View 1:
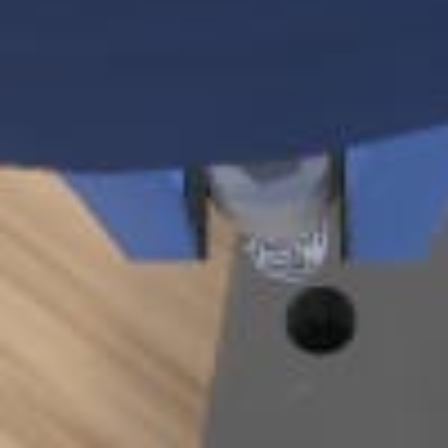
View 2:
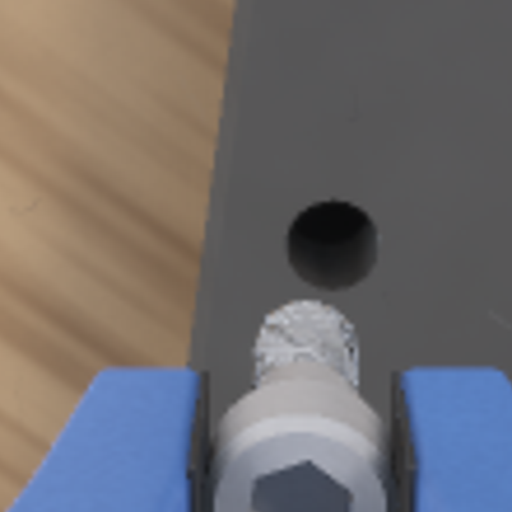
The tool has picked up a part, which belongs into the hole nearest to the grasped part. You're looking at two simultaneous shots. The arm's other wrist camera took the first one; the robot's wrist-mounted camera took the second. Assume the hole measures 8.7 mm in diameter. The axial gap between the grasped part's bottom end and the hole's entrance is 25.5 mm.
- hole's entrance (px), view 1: (320, 320)
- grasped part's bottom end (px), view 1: (288, 246)
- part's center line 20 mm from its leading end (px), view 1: (273, 174)
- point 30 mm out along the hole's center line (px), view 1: (313, 229)
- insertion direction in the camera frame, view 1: [0.00, 0.22, 0.97]
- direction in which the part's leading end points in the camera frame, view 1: [0.02, 0.20, 0.98]
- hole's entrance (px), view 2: (332, 245)
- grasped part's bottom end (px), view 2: (306, 347)
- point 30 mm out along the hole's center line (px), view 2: (343, 368)
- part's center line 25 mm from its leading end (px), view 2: (300, 501)
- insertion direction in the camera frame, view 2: [0.00, -0.27, 0.96]
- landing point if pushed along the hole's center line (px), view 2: (303, 246)
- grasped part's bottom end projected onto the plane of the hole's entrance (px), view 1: (297, 321)

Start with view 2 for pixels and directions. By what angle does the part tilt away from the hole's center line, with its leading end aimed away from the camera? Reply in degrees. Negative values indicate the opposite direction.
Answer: -1

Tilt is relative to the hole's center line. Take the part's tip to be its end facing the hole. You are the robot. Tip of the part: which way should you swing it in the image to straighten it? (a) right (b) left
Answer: b

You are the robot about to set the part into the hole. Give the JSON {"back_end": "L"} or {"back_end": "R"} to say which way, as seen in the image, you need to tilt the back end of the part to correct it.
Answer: {"back_end": "R"}
